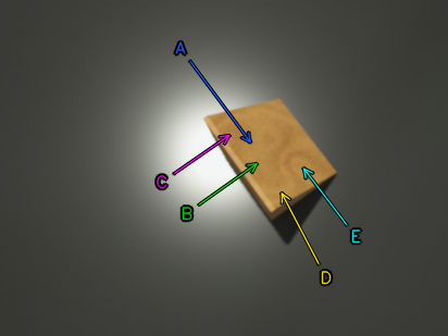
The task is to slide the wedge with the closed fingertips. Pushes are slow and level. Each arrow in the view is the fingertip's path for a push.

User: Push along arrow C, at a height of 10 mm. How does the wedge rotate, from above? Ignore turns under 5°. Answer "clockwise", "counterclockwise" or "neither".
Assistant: clockwise
